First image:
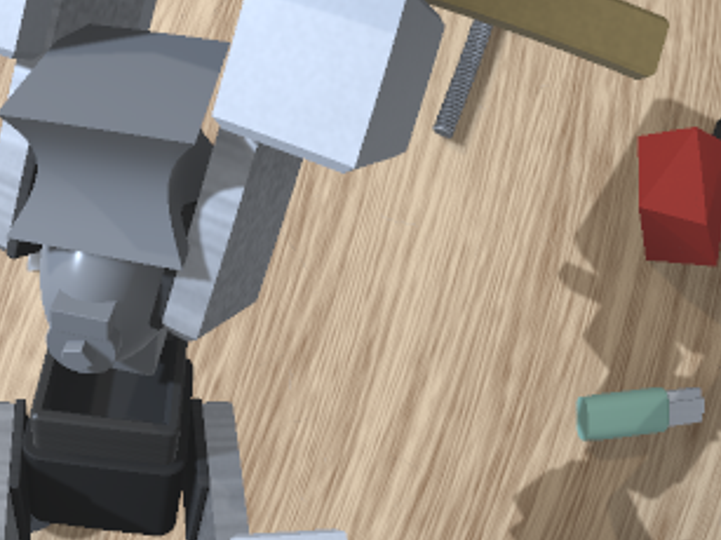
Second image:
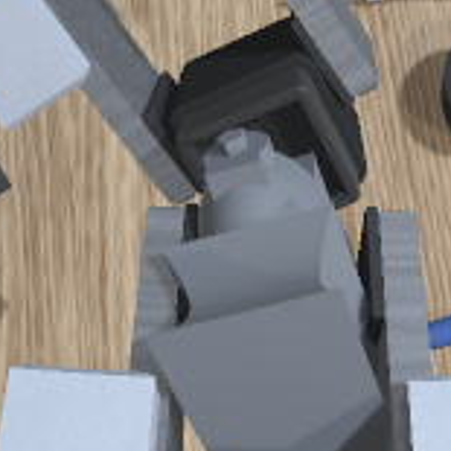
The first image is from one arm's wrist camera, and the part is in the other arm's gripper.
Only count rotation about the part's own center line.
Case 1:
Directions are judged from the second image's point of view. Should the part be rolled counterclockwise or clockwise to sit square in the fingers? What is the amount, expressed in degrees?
Clockwise, 19.3 degrees
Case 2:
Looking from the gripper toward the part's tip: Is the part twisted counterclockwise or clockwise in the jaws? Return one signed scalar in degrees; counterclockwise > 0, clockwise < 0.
19.3
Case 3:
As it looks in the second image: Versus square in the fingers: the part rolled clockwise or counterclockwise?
Counterclockwise
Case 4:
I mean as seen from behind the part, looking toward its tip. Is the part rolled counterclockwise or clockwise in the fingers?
Counterclockwise
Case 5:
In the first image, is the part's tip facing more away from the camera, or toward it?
Away
